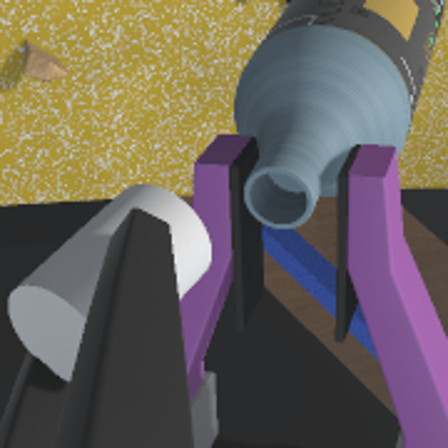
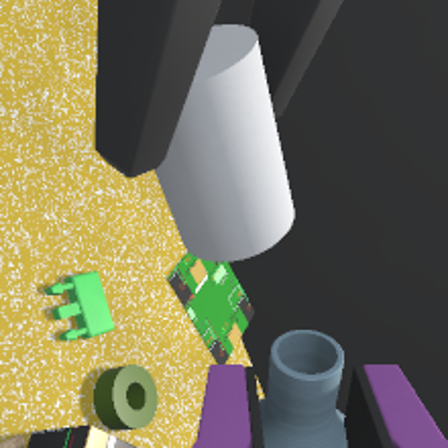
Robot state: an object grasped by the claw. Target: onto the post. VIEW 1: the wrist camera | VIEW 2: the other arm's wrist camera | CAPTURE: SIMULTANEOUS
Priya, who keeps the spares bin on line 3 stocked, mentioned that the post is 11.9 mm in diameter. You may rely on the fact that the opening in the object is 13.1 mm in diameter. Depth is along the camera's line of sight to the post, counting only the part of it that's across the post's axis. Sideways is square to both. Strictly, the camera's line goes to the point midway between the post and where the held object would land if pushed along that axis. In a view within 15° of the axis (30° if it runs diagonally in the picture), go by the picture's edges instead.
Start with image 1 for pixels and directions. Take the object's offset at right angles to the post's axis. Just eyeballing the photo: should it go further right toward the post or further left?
It should go further right.
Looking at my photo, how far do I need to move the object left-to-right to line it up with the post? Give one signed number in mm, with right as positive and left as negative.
+12.7 mm
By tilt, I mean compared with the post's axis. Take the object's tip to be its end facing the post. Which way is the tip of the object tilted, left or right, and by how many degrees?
Right, 11 degrees
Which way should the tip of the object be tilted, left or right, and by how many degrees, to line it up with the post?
Left, 11 degrees
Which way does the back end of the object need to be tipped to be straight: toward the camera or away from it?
The back end needs to be tipped toward the camera.
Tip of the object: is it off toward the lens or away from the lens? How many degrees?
Toward the lens, 12°
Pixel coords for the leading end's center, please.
(164, 231)
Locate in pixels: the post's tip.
(278, 199)
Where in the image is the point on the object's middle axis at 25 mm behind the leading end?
(57, 337)
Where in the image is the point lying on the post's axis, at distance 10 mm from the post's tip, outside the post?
(262, 231)
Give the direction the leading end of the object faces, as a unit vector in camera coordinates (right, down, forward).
[0.56, -0.62, 0.55]
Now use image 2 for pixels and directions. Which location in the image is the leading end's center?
(237, 225)
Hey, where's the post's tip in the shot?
(307, 352)
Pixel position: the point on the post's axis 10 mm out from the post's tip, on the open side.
(313, 305)
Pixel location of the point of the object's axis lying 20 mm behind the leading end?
(198, 97)
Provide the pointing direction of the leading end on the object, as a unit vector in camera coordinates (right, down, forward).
[0.28, 0.69, 0.67]
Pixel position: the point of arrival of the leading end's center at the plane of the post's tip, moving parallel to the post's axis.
(234, 331)
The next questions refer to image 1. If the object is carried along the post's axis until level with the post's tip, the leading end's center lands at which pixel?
(207, 164)
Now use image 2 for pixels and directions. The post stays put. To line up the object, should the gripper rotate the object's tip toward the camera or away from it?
Rotate the tip 7° toward the camera.
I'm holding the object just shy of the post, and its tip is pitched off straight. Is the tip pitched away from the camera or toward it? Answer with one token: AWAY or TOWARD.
AWAY
